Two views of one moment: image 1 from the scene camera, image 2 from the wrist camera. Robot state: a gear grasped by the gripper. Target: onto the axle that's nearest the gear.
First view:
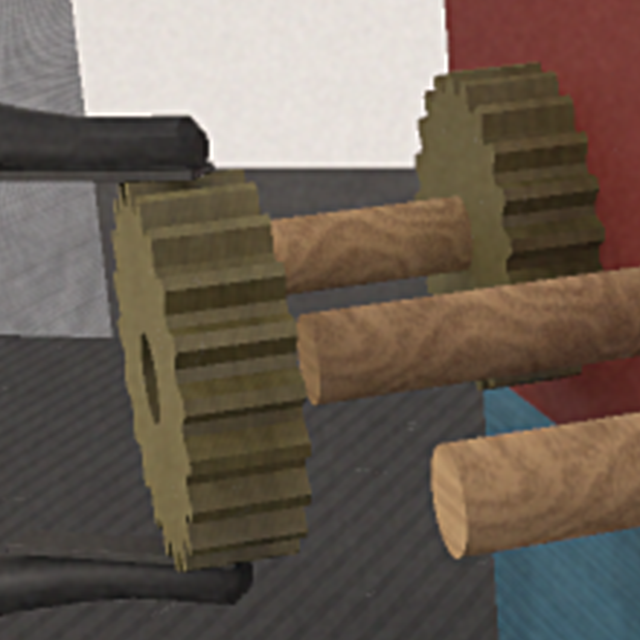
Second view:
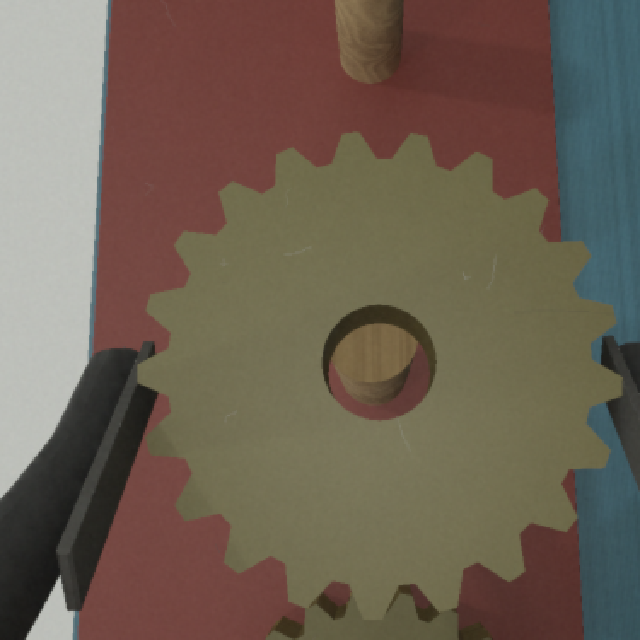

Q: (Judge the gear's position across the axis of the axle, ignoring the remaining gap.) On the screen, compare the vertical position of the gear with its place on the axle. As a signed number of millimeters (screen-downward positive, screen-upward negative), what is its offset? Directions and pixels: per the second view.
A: +5.6 mm
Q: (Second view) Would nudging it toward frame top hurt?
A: No
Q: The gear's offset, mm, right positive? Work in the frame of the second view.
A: 1.1 mm
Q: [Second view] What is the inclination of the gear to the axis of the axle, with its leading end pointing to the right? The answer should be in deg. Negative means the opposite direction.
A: 0
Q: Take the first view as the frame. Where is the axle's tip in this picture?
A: (308,360)
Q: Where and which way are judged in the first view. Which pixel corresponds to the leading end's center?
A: (262,362)
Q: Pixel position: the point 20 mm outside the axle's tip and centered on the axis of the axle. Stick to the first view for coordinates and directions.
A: (165,381)
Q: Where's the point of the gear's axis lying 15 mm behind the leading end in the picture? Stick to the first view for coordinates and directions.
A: (156,378)
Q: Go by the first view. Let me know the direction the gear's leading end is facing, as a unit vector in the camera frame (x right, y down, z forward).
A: [0.96, -0.16, 0.24]
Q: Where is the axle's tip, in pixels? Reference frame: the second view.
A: (371,334)
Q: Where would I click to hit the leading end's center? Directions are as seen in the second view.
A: (379,373)
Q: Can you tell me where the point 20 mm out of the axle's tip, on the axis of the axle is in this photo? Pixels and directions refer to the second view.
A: (369,313)
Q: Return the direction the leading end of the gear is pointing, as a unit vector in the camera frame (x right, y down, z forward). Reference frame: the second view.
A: [0.01, 0.23, 0.97]
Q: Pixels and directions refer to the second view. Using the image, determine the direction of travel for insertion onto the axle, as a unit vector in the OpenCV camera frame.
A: [0.01, 0.23, 0.97]
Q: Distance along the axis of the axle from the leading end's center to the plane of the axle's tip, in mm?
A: 5.3 mm
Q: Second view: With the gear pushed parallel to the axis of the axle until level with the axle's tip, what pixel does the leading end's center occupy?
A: (379,377)
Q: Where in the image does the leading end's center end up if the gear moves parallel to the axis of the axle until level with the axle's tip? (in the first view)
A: (299,357)
